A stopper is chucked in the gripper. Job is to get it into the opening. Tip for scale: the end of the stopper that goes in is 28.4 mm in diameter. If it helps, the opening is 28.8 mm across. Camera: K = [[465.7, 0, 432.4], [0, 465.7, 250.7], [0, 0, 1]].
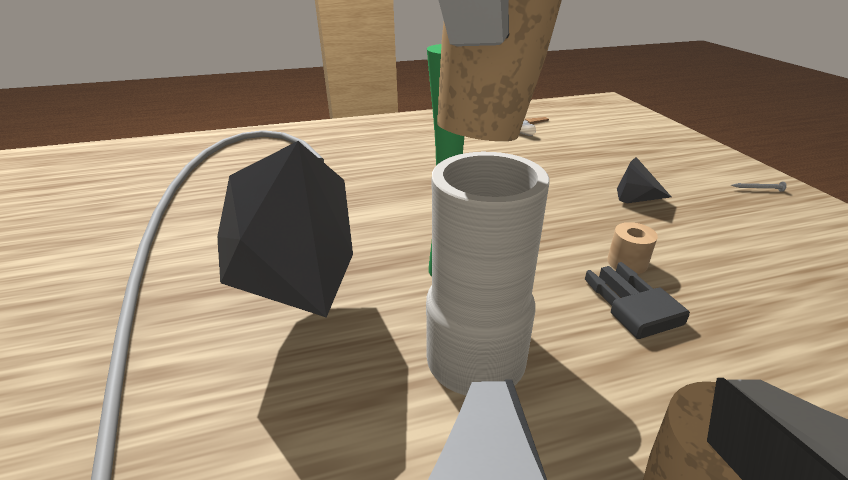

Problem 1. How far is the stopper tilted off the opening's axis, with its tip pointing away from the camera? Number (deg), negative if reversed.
-8
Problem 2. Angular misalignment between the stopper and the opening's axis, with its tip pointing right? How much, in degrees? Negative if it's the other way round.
-8
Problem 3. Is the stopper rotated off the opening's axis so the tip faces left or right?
Left
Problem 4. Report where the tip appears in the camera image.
x=477, y=129
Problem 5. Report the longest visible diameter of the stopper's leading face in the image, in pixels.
82 px
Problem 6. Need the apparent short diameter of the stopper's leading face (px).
18 px
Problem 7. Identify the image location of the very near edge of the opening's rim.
x=489, y=196
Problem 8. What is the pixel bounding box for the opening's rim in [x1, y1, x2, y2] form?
[443, 155, 537, 196]
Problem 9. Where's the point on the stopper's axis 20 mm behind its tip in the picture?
x=491, y=56
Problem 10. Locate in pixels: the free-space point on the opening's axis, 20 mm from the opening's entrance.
x=495, y=109
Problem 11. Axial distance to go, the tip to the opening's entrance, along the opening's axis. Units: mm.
14 mm
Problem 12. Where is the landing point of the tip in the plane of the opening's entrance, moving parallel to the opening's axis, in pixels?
x=475, y=172
